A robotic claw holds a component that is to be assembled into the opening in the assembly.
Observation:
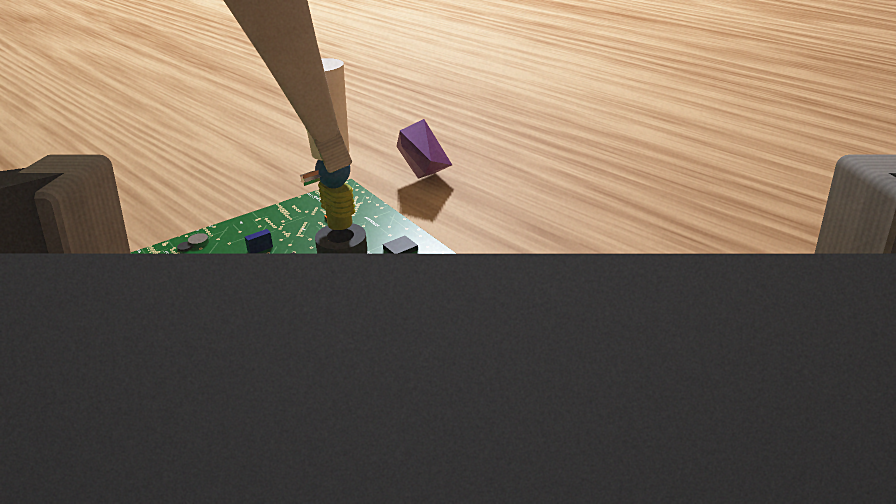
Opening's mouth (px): (340, 235)
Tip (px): (340, 224)
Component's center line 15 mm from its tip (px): (335, 187)
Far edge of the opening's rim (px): (339, 228)
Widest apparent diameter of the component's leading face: 24 px
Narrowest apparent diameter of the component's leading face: 11 px
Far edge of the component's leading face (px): (339, 219)
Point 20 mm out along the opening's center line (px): (334, 187)
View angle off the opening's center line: 59°
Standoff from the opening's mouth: 2.4 mm
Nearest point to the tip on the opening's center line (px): (339, 229)
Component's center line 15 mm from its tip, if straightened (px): (335, 188)
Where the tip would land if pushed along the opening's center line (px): (340, 230)

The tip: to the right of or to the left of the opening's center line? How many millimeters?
Right, 0.4 mm

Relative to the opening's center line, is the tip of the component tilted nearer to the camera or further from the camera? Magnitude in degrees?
Nearer, 3°

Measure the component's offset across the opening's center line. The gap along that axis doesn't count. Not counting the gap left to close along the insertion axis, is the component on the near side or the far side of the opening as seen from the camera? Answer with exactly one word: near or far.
far

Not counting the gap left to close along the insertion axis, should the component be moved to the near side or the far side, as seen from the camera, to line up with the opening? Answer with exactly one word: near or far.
near
